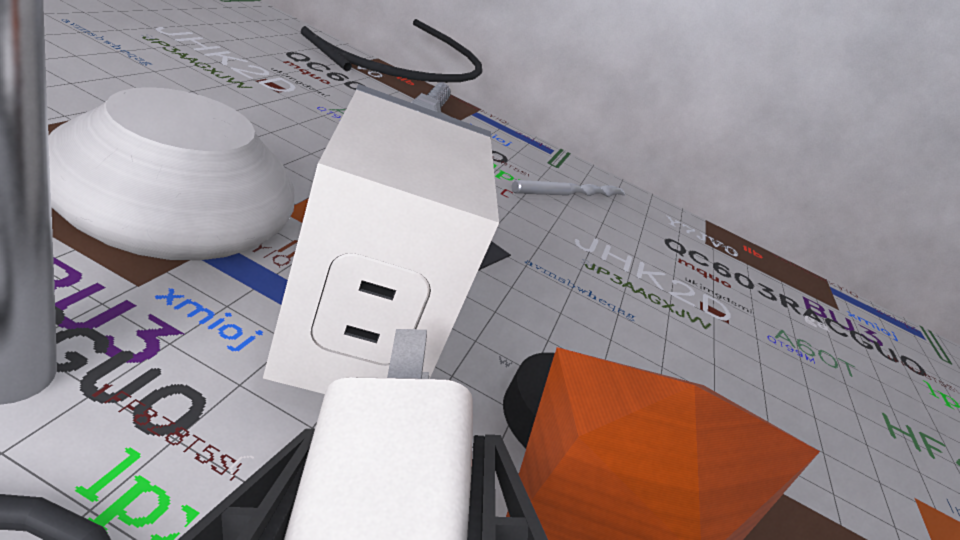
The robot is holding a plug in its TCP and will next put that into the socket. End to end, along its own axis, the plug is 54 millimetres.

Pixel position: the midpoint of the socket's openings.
(369, 312)
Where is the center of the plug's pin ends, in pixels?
(413, 352)
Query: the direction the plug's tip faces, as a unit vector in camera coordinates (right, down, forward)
[0.02, -0.61, 0.79]
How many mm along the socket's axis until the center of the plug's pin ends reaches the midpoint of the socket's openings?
9.0 mm
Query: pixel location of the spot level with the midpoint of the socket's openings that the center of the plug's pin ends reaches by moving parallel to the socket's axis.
(416, 326)
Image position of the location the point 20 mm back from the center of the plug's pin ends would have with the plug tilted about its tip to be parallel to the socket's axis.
(405, 422)
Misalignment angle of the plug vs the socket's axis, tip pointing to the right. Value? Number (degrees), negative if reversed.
1
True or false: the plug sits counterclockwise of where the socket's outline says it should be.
True.
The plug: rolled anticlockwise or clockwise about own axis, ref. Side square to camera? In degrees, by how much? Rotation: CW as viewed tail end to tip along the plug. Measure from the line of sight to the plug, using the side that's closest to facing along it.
9° anticlockwise
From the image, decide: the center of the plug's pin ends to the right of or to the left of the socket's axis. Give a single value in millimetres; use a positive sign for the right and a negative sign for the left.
10.7
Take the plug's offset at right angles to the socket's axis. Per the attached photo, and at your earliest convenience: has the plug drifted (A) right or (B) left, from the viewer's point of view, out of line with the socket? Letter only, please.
A
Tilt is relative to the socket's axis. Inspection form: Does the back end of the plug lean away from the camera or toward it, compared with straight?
The back end leans 6° away from the camera.
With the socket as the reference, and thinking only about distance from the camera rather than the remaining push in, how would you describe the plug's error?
Further from the camera than the target
